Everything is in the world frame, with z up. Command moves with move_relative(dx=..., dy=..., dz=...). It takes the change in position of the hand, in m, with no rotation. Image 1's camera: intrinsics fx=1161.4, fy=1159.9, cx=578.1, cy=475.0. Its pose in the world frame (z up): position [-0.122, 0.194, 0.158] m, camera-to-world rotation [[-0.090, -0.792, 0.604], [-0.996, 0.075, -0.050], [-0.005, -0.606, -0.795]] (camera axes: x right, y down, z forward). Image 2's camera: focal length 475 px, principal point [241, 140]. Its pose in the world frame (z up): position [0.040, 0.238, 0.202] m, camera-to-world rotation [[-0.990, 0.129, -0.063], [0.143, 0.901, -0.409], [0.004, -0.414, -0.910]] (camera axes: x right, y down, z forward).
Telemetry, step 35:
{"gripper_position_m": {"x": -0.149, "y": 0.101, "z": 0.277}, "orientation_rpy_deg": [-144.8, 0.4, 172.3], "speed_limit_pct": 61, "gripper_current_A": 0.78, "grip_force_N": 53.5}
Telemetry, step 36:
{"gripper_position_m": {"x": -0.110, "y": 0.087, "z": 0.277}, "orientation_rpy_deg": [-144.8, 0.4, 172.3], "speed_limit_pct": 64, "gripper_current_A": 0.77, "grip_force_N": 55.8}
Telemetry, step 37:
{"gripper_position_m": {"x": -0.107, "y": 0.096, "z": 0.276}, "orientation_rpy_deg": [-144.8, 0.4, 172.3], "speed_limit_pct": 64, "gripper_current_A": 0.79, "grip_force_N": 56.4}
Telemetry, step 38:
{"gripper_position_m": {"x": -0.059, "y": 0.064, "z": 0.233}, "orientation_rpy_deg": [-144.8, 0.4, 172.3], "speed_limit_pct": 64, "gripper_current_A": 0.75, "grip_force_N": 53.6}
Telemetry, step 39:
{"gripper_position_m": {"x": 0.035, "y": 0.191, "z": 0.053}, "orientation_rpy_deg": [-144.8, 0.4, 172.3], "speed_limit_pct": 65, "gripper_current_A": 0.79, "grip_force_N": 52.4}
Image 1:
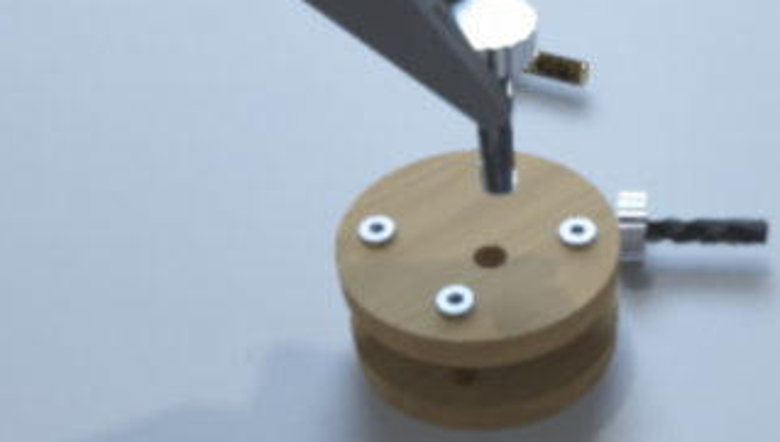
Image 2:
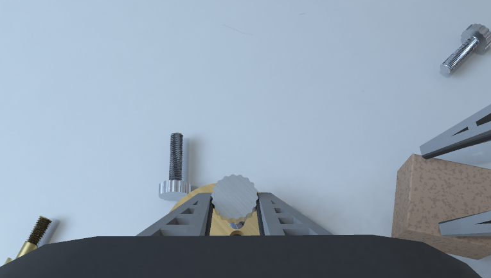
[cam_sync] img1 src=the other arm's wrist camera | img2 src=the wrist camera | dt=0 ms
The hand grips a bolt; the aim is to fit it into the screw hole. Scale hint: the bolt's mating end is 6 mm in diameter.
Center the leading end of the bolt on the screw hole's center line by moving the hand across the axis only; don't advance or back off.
move_relative(dx=0.000, dy=0.002, dz=0.000)
